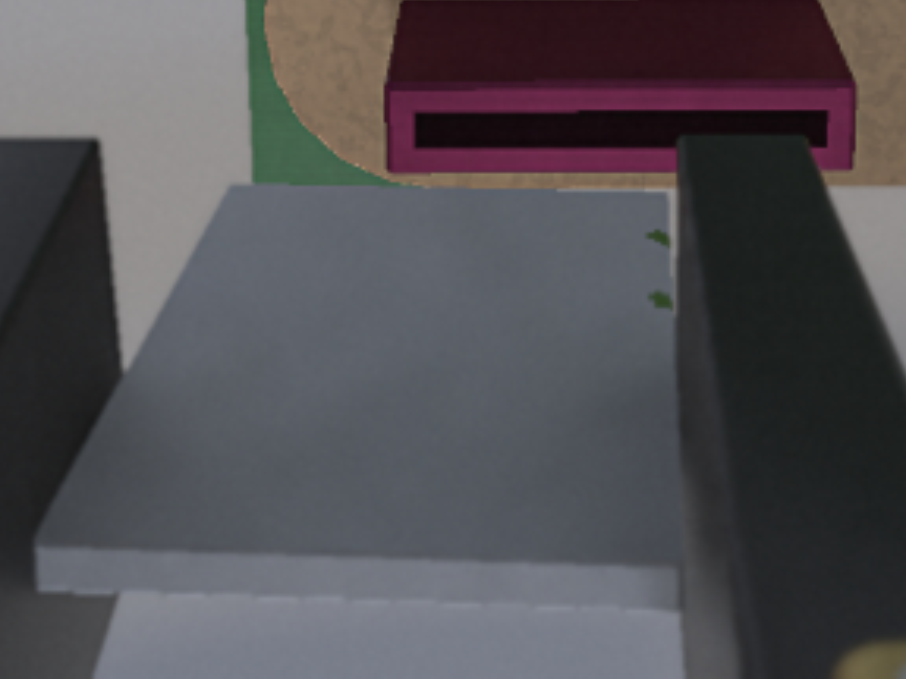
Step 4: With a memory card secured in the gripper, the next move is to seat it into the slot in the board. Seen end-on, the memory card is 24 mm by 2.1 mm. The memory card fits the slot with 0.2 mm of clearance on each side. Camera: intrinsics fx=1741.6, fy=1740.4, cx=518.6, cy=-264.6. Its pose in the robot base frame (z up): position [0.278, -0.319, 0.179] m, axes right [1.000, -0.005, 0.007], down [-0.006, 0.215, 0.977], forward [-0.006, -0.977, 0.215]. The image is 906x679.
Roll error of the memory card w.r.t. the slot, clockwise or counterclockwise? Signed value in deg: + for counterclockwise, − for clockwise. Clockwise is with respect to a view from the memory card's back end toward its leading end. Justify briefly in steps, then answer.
Across its leading end, its midline runs from (231, 200) to (668, 208)
Matched to the slot, that would run from (231, 198) to (668, 209)
So it's rolled about 0°
Final answer: 0
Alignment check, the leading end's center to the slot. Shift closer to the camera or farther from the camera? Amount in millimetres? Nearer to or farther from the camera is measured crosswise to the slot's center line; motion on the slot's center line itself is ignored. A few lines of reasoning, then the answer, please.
Leading end at (448, 204), slot at (620, 129)
Gap along the axis ≈ 7.6 mm
Pushed straight in, it lands at (454, 142)
Its miss has a component of 10.8 px farther from the camera
Scale that way ≈ 15.75 px/mm
Offset = 10.8 / 15.75 = 0.7 mm
Final answer: closer, 0.7 mm
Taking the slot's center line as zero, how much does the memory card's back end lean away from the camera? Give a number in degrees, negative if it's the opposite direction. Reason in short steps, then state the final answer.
If it were straight, the memory card would be seen about 28° from end-on
It's seen about 25° from end-on
Its back end leans 28 - 25 = 3° closer to the camera, so its leading end points farther from the camera
Final answer: -3
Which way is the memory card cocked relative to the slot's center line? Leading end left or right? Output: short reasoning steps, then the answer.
Leading end at (448, 204)
30 mm back along its center line: (362, 544)
If it were straight, that would be at (413, 583)
The difference has a component of 49.6 px left
At about 26.49 px/mm, that's 49.6 / 26.49 = 1.9 mm
Its back end leans asin(1.9 / 30) = 4° that way, so its leading end points right
Final answer: right
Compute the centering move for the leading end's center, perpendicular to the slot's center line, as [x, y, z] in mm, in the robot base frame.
[9.8, 0.0, -0.8]
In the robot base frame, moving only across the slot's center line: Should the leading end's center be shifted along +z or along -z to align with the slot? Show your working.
Move right ≈ 9.8 mm, along [1.00, 0.00, -0.01]
Move farther from the camera ≈ -0.7 mm, along [0.01, 0.00, 1.00]
z: 9.8 × -0.01 + -0.7 × 1.0 = -0.8 mm
Final answer: -z
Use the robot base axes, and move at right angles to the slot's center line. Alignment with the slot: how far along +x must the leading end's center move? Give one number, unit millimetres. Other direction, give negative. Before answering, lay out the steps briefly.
Move right ≈ 9.8 mm, along [1.00, 0.00, -0.01]
Move farther from the camera ≈ -0.7 mm, along [0.01, 0.00, 1.00]
x: 9.8 × 1.0 + -0.7 × 0.01 = 9.8 mm
Final answer: 9.8
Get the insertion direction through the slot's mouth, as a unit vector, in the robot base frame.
[0.00, -1.00, 0.00]
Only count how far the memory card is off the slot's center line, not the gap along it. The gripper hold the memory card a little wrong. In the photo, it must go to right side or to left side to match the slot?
Right side
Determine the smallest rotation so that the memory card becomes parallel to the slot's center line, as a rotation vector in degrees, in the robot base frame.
[3, 0, -4]
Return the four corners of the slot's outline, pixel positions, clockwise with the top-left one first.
(412, 111), (828, 109), (827, 148), (413, 150)
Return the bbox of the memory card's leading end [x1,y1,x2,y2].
[230, 182, 668, 226]
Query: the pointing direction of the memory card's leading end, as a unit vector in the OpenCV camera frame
[0.07, -0.16, 0.98]
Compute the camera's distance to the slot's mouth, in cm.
10.5 cm
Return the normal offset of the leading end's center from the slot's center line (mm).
9.8 mm
